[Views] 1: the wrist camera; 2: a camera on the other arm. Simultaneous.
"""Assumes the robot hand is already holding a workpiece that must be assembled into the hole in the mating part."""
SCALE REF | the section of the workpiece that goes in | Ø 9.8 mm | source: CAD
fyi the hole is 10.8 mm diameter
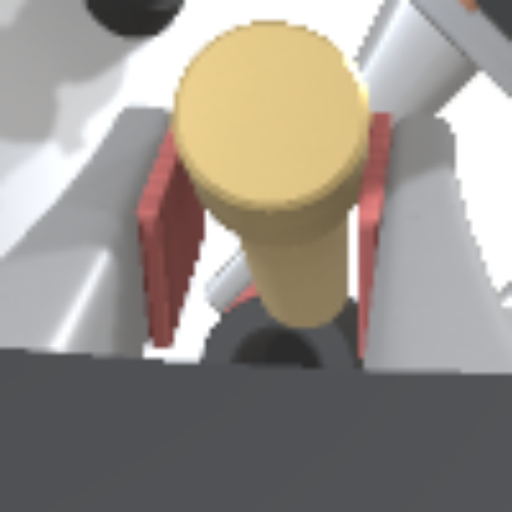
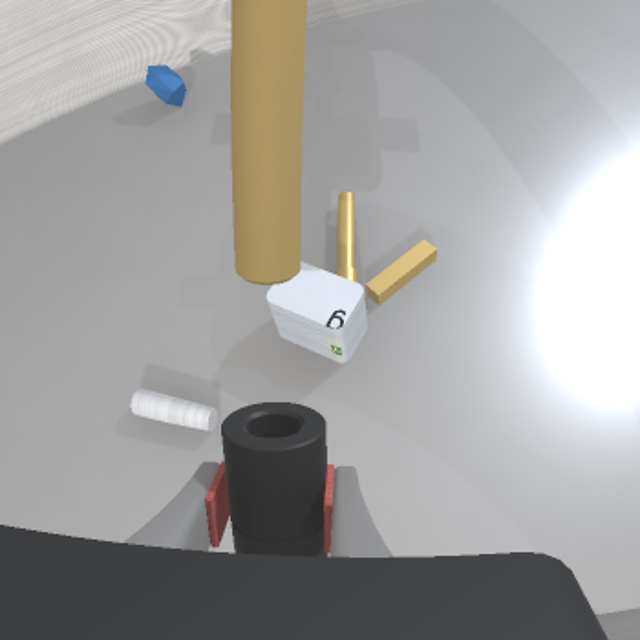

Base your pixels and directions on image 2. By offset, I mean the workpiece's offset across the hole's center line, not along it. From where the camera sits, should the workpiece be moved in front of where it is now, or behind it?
behind
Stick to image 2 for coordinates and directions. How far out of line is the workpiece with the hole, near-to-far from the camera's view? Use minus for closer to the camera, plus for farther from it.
-15.0 mm
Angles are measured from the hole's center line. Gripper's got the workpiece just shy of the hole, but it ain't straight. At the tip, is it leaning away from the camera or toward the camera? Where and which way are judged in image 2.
Away
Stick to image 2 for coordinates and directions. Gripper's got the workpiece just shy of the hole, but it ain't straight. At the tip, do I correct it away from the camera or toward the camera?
Toward
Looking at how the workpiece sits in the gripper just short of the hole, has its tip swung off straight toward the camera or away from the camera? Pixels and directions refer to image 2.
Its tip has swung 13° away from the camera.
